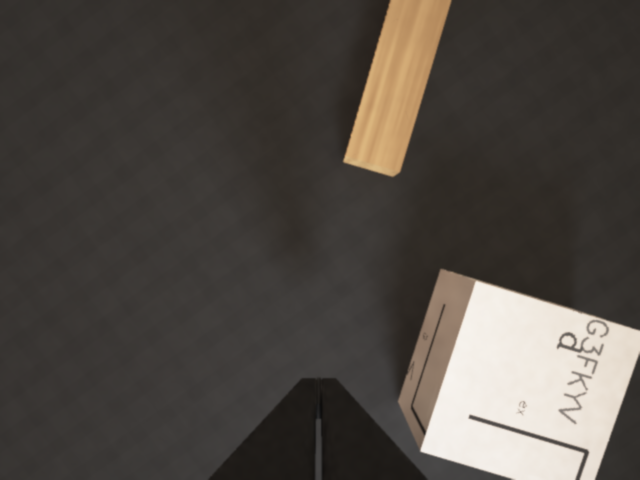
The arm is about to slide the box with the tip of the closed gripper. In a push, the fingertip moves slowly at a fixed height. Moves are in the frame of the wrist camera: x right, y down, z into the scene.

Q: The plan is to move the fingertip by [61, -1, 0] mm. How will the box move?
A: It slides along with almost no turn.

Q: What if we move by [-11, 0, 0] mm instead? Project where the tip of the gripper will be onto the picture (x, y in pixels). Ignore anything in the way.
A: [292, 383]

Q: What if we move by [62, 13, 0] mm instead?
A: [462, 412]

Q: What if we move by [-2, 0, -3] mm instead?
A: [313, 386]
